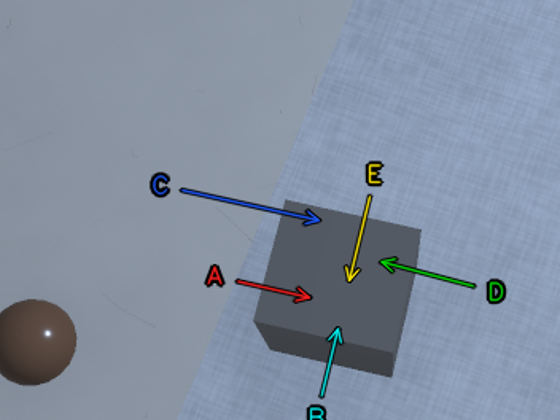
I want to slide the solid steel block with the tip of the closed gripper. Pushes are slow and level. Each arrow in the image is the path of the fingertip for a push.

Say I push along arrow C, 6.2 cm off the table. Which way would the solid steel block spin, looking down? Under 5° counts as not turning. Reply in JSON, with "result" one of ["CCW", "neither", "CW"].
{"result": "CW"}
